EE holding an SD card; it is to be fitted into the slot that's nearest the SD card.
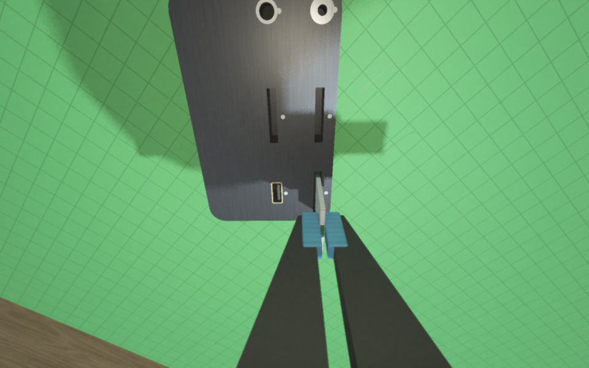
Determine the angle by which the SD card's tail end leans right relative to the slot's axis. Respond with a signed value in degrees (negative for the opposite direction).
0

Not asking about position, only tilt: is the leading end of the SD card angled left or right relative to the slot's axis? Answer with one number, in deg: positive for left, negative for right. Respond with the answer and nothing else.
0

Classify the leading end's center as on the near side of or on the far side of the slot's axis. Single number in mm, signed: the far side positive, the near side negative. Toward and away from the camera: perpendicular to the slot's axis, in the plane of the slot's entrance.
-0.1

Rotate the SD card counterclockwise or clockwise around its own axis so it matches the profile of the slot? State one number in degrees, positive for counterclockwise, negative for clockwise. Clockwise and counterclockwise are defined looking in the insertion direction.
0

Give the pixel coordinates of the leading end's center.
(317,194)

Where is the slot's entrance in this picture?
(317,192)

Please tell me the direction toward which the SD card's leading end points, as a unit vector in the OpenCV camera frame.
[0.01, -0.47, 0.88]

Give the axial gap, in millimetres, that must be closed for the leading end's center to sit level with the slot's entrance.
2.0 mm

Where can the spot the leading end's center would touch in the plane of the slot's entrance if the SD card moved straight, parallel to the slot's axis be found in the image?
(317,192)
